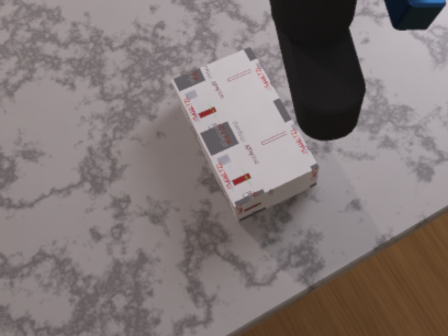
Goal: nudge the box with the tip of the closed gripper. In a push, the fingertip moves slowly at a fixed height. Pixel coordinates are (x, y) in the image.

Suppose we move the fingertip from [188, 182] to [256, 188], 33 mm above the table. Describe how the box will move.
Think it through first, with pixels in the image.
In the image, it goes mostly right.
The center of mass is at [244, 132]. Projected to the push's height, it's at [243, 127].
The push's line passes below the center of mass.
Pushing right, below the center of mass, turns it counterclockwise.
Answer: It slides, and turns counterclockwise by about 25° (seen from above).
